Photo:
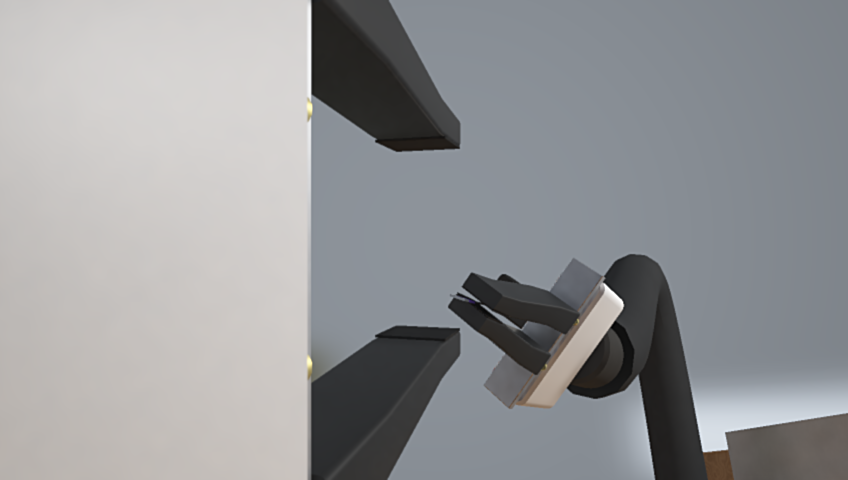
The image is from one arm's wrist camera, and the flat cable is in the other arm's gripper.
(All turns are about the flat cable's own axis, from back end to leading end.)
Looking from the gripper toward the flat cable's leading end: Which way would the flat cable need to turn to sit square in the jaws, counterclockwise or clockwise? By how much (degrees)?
counterclockwise, 18 degrees
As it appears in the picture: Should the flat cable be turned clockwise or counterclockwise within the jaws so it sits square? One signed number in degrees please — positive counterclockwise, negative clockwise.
-18
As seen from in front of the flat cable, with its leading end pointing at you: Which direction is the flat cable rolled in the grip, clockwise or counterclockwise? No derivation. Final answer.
counterclockwise
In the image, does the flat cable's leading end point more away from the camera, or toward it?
toward
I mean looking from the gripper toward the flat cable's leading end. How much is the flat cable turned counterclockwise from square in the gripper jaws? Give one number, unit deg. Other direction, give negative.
-18
